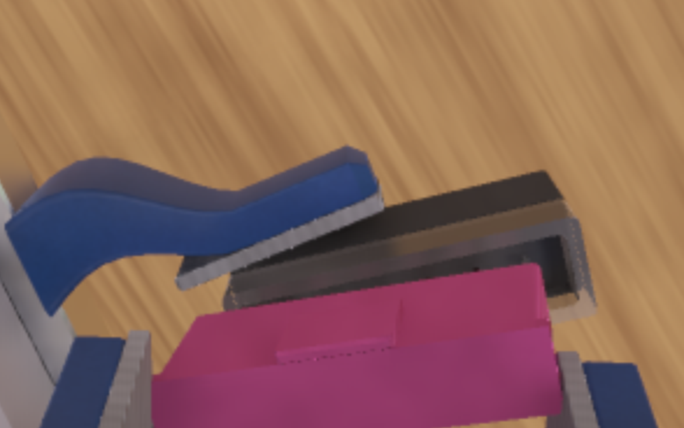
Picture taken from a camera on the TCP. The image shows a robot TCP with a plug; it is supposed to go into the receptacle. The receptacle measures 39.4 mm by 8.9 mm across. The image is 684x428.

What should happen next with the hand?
Swing the plug's back end 8° right and 3° closer to the camera, pivoting on its leading end. Move the plug 5 mm right and 2 mm farther from the camera. Then guide it straight in.
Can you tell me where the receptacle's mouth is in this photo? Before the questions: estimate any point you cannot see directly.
(406, 305)
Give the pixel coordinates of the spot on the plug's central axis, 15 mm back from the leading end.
(349, 384)
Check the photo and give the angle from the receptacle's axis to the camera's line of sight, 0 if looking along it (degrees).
20°
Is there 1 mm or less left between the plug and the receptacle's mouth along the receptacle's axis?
No
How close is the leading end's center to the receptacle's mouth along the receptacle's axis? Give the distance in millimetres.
10 mm
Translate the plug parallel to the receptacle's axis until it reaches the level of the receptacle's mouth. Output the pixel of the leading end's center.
(366, 294)
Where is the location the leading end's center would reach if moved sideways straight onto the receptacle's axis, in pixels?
(410, 336)
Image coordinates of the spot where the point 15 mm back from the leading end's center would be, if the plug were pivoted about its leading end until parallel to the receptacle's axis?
(368, 377)
